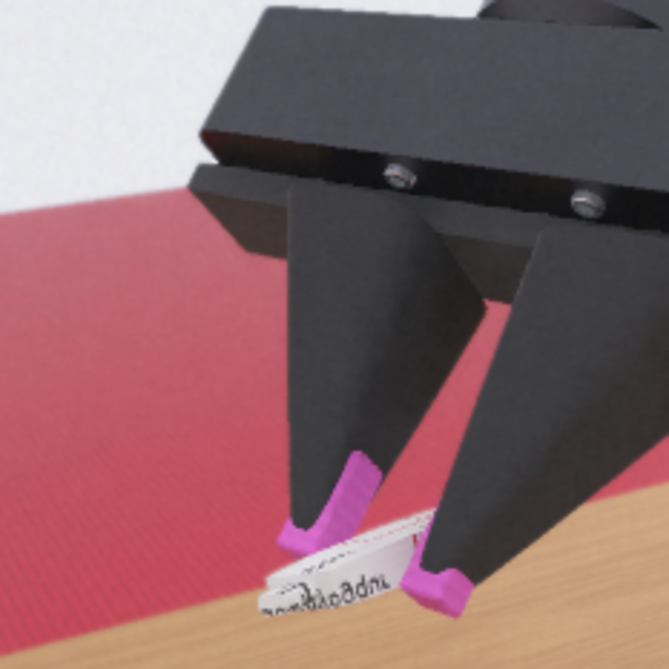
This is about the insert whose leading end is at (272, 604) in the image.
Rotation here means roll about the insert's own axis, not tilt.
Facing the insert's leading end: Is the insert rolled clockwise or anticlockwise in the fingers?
Anticlockwise
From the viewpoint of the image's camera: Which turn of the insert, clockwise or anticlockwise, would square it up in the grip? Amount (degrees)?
Clockwise, 22 deg
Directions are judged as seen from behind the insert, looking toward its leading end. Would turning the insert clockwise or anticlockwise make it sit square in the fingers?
Anticlockwise
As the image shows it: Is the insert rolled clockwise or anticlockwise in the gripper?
Anticlockwise
